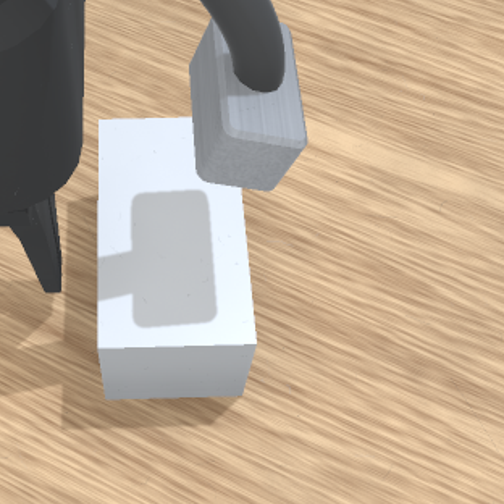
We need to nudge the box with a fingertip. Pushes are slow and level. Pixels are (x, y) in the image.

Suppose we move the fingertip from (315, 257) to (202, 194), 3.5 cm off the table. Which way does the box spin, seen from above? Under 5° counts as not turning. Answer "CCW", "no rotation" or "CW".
CCW
